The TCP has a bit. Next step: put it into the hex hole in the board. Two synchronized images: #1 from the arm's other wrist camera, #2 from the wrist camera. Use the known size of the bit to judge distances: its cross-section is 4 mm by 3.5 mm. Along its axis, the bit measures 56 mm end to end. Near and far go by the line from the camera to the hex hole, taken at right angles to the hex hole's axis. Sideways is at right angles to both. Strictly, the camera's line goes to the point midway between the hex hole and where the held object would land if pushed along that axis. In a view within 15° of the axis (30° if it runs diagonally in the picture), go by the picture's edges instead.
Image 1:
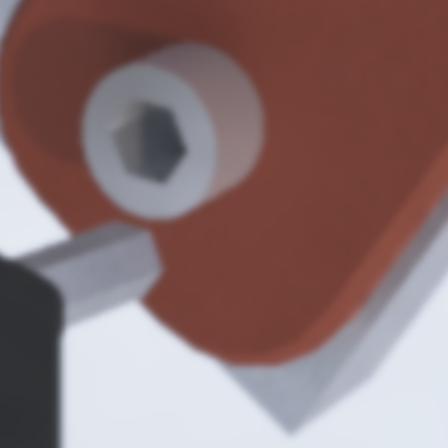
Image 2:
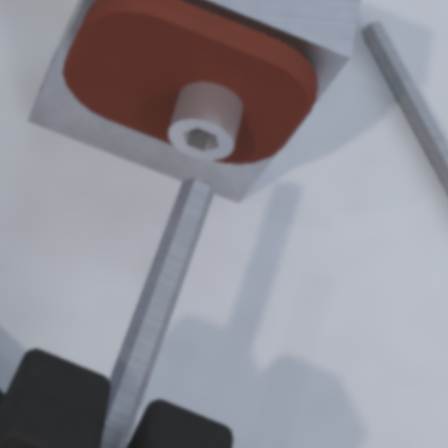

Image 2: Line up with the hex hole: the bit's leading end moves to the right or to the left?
left
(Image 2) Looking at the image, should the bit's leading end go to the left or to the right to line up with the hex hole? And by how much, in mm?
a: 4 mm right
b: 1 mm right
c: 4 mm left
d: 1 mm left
d
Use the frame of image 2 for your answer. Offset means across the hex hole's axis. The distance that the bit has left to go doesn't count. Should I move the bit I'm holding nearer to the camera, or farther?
I should move it farther.
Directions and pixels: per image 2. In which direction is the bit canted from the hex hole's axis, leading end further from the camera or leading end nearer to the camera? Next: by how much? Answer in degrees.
2 deg nearer
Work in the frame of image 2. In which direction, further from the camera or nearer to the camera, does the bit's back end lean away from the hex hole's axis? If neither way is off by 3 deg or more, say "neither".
neither
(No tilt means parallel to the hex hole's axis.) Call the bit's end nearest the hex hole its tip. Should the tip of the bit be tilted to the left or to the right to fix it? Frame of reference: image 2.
The tip should be tilted to the left.
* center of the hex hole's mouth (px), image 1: (148, 141)
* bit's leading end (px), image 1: (130, 259)
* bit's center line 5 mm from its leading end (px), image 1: (82, 276)
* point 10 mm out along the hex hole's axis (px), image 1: (58, 186)
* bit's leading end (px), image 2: (198, 186)
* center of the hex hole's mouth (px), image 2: (200, 139)
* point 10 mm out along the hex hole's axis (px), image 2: (182, 207)
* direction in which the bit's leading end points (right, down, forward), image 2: [0.29, -0.72, 0.64]
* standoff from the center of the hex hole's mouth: 10 mm
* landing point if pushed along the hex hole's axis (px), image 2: (216, 119)
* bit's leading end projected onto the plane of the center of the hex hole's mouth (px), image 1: (216, 211)
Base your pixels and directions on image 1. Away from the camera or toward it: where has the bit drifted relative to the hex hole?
Toward it
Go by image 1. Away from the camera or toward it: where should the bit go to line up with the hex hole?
Away from it
